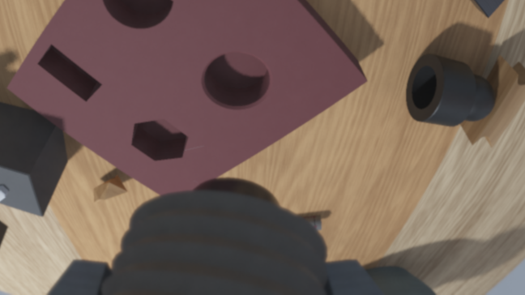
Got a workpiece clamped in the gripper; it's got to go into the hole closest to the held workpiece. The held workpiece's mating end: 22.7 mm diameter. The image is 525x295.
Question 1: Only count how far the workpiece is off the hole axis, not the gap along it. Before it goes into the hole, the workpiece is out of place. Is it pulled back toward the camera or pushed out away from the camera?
Pulled back
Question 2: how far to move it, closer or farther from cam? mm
farther, 7 mm
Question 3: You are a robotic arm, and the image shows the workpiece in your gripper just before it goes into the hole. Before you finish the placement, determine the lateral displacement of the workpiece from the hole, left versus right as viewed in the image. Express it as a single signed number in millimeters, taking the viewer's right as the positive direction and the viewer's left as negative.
+1 mm
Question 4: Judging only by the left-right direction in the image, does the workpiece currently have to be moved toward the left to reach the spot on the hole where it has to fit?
Yes
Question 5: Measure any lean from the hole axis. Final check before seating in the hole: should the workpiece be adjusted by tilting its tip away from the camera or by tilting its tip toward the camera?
It should be adjusted by tilting its tip 2° toward the camera.
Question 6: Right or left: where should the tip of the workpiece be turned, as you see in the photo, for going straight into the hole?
left
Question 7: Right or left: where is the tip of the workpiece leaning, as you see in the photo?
right
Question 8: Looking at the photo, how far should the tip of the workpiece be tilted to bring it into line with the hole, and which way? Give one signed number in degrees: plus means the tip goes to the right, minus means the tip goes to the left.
-7°
